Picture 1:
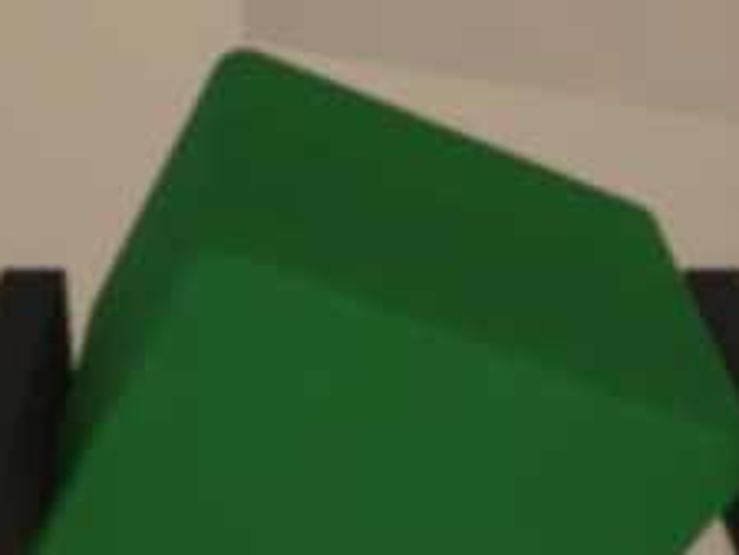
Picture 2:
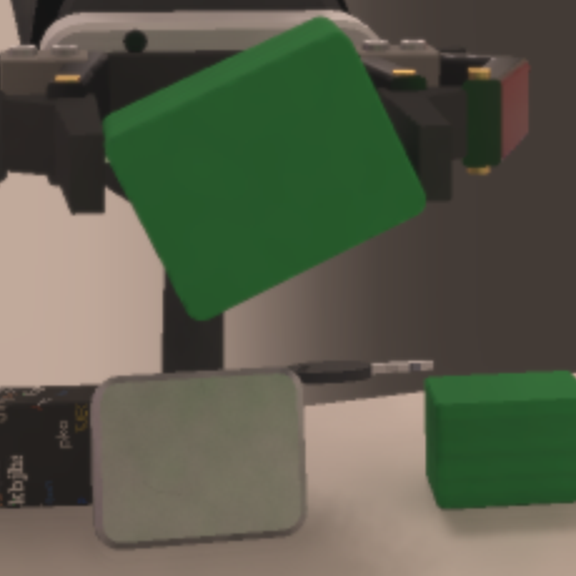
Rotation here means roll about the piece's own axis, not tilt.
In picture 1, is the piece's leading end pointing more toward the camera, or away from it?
Away
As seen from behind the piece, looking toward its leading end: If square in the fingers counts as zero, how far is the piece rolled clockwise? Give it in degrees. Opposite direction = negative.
25
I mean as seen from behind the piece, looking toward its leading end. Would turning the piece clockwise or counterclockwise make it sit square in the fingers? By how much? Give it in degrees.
Counterclockwise, 25 deg
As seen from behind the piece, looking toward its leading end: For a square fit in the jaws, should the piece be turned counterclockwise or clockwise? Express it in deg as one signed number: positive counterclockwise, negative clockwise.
25
